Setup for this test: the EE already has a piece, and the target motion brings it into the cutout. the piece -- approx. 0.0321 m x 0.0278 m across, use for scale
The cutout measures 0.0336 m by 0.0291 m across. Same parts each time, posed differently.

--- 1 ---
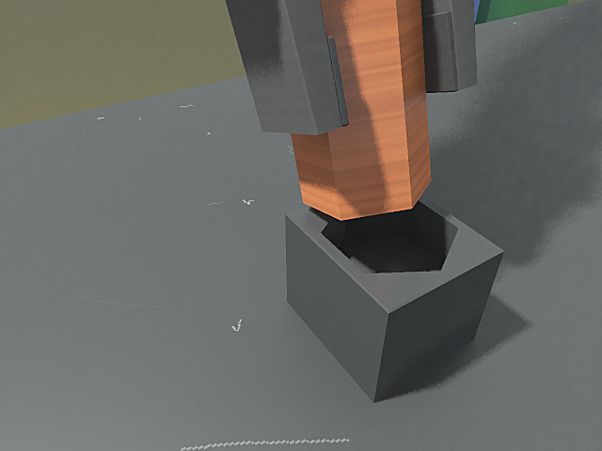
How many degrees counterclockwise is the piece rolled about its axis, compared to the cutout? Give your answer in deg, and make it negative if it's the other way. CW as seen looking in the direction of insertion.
0
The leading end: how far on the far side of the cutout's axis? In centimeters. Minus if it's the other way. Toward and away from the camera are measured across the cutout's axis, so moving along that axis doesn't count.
0.78
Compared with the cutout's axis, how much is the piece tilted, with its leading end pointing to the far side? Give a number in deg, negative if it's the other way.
-11
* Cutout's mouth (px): (390, 230)
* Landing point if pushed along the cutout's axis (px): (365, 208)
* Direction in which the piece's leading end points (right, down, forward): [0.17, 0.88, 0.44]

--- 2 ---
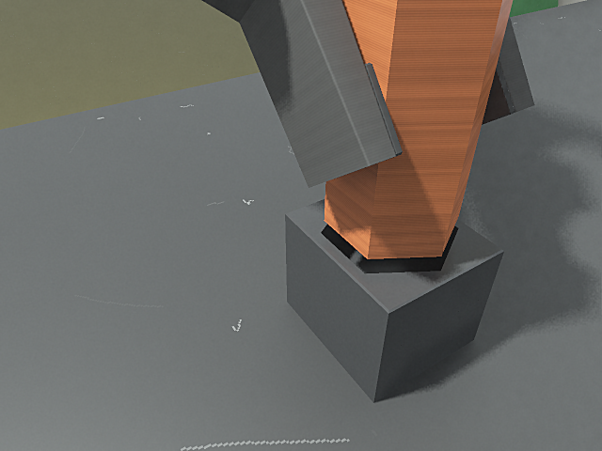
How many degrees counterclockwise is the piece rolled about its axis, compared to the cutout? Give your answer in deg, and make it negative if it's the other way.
0
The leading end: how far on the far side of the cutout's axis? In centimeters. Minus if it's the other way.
0.00
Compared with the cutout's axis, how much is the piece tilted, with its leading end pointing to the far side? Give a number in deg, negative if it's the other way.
0
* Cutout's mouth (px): (390, 230)
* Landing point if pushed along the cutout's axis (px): (390, 230)
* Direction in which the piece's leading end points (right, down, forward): [-0.01, 0.78, 0.63]

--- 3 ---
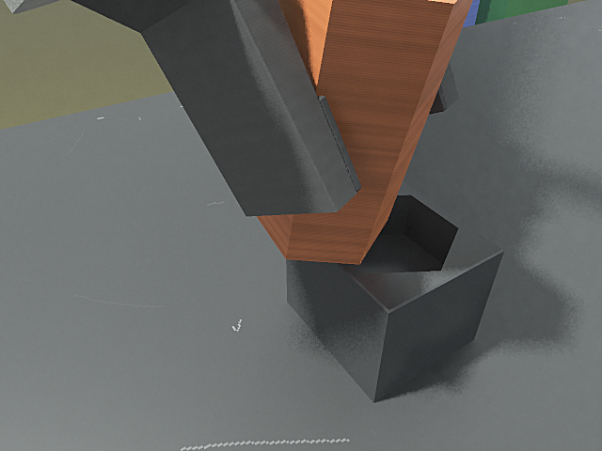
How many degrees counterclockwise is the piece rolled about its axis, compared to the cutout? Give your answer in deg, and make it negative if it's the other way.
-2
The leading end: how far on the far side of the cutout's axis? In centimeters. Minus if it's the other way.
-0.33
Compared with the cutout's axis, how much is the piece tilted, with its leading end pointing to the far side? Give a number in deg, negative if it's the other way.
8
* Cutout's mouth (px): (390, 230)
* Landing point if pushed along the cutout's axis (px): (319, 232)
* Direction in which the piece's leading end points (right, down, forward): [-0.14, 0.66, 0.74]
